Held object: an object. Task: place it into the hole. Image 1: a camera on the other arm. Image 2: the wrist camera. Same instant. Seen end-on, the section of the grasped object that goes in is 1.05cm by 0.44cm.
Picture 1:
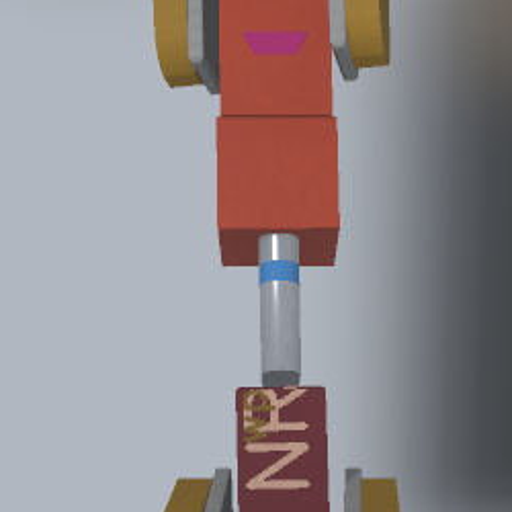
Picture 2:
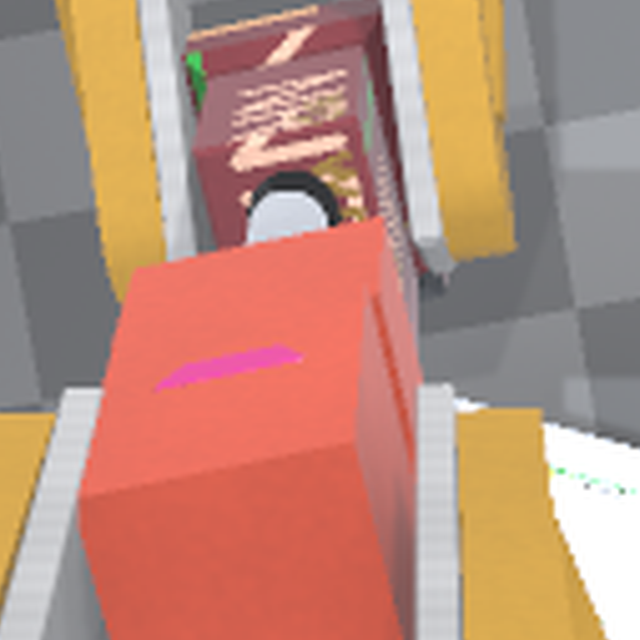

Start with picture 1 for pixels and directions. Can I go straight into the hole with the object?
Yes. It's lined up and straight, so guide it straight in.
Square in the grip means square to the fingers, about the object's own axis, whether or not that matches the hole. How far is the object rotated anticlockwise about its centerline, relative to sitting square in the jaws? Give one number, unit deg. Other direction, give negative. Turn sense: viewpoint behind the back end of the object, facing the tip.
12
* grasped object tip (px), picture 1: (281, 380)
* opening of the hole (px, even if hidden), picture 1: (280, 400)
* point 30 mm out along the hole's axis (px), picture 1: (273, 145)
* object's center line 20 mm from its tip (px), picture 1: (277, 209)
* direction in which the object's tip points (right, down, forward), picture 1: [0.03, 0.99, -0.13]
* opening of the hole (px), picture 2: (305, 263)
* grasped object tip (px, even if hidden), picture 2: (301, 275)
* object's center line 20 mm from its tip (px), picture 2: (285, 395)
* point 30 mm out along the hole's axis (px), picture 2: (285, 449)
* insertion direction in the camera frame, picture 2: [0.02, -0.36, 0.93]
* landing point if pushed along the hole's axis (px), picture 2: (302, 262)
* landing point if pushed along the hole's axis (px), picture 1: (281, 400)
